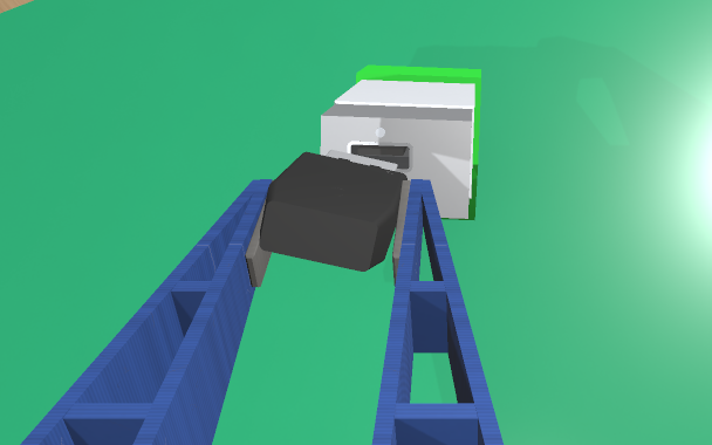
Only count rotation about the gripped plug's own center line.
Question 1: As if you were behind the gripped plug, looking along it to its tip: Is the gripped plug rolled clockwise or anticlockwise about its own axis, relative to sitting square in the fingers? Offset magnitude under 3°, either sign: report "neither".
clockwise
